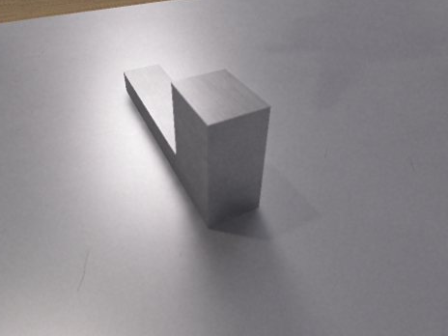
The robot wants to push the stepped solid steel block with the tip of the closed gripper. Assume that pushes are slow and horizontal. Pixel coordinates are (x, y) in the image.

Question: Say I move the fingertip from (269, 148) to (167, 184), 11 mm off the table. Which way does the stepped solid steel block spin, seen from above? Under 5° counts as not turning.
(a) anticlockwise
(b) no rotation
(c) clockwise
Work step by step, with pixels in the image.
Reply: In the image, it goes mostly left.
The center of mass is at (190, 128). Projected to the push's height, it's at (190, 139).
The push's line passes below the center of mass.
Pushing left, below the center of mass, turns it clockwise.
Answer: c
